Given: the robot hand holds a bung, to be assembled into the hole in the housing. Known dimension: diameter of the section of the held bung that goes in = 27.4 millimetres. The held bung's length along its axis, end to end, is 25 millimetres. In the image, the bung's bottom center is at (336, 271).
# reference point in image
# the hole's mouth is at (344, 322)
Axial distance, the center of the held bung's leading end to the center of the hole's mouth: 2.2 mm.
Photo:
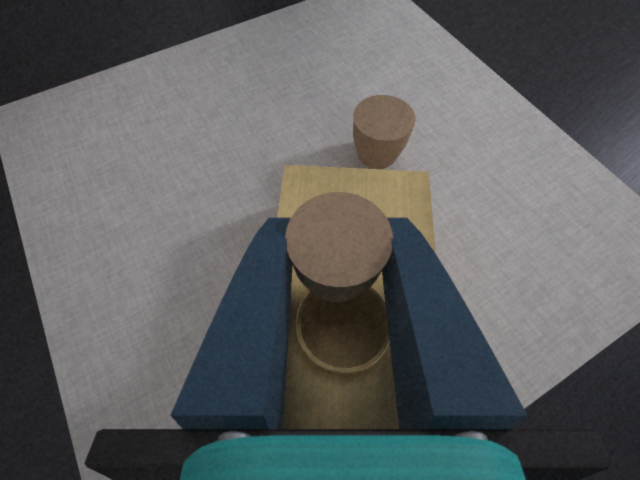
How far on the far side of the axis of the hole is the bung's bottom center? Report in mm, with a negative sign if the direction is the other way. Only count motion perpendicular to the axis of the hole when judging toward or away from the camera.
16.0
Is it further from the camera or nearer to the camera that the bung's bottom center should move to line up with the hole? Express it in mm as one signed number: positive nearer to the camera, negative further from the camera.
16.0
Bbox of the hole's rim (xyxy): [300, 281, 387, 367]
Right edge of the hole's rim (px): (388, 328)
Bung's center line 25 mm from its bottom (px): (339, 236)
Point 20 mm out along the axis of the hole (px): (348, 303)
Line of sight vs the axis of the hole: 15°
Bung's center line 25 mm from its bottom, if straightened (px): (339, 236)
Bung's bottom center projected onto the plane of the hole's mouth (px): (336, 274)
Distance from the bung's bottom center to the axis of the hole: 16.7 mm
